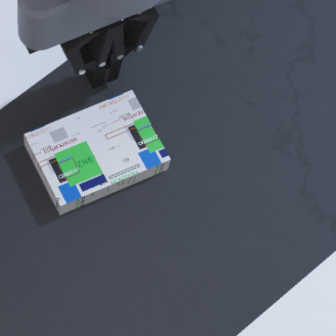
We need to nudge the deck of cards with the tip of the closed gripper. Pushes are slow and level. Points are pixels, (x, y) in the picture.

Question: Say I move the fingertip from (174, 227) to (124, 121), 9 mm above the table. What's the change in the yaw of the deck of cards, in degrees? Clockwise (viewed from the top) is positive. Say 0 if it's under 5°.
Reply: -45
